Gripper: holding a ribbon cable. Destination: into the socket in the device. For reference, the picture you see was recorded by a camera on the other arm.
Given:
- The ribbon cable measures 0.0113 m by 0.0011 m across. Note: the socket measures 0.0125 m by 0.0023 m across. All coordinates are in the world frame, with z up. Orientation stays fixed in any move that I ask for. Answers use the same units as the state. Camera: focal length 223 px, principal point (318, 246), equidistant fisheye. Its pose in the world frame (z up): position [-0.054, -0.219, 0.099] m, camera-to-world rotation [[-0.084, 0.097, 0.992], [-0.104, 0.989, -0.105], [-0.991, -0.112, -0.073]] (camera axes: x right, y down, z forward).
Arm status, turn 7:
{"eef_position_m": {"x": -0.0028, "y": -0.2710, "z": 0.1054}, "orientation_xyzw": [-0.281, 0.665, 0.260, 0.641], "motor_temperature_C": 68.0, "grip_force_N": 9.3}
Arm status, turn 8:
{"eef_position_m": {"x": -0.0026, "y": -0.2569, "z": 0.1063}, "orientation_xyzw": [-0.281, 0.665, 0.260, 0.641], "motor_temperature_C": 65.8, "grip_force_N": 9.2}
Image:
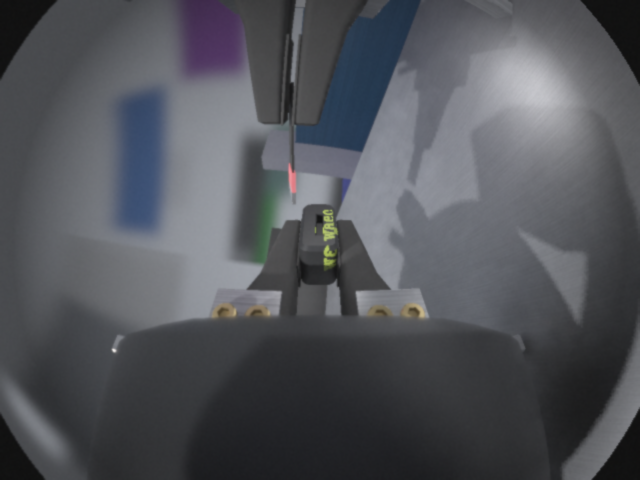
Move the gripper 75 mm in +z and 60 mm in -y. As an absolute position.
{"x": -0.0026, "y": -0.3169, "z": 0.1813}

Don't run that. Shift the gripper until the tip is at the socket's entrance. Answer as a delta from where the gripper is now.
{"x": 0.0034, "y": 0.0069, "z": -0.0097}
